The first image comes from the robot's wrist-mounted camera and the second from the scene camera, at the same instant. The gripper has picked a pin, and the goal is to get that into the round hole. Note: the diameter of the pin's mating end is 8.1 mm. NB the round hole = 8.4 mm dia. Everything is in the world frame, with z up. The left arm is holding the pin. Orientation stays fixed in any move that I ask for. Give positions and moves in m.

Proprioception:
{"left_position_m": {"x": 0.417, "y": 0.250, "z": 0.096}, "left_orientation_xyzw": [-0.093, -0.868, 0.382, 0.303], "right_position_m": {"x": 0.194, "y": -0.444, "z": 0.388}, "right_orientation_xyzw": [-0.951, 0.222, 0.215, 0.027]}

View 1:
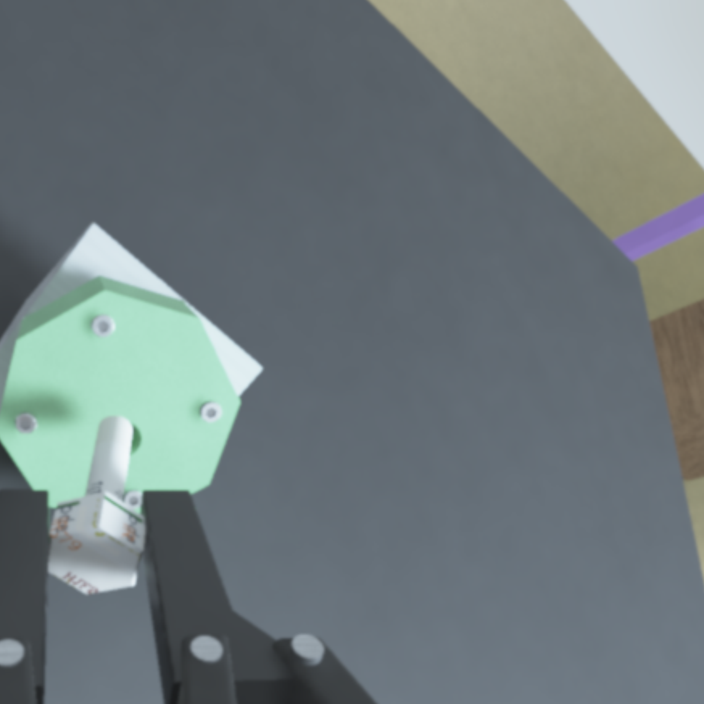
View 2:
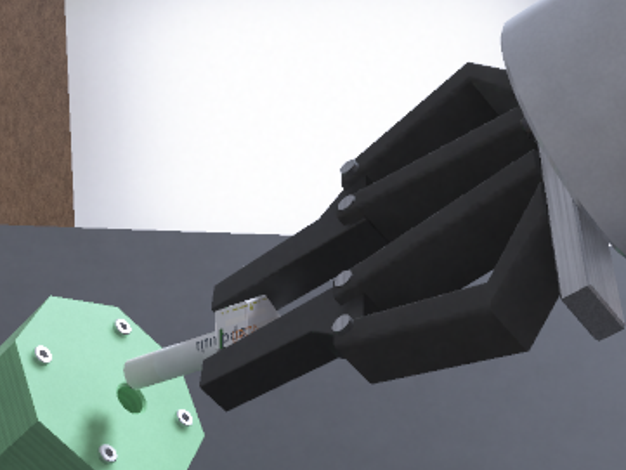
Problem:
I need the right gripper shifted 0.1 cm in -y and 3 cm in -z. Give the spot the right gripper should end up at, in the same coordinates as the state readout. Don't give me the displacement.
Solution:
{"x": 0.194, "y": -0.445, "z": 0.358}
